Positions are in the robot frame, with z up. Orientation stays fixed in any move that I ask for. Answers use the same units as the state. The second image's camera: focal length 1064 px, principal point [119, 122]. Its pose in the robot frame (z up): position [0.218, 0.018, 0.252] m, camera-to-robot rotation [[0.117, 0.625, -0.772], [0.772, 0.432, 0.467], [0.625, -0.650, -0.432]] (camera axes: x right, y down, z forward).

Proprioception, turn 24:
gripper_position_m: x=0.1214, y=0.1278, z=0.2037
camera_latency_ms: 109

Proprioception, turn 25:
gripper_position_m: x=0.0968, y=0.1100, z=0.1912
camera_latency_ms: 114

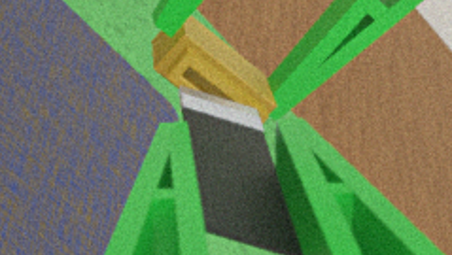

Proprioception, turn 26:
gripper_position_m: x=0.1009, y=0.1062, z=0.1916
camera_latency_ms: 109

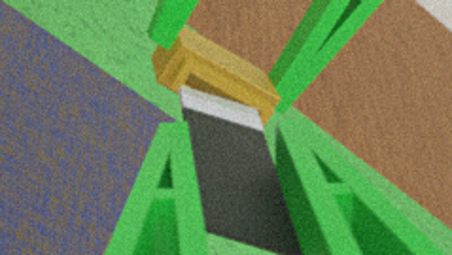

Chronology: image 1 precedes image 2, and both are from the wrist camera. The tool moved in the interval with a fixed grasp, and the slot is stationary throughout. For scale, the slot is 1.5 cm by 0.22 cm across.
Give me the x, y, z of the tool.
x=0.1009, y=0.1062, z=0.1916
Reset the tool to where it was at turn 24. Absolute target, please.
x=0.1214, y=0.1278, z=0.2037
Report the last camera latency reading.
109 ms
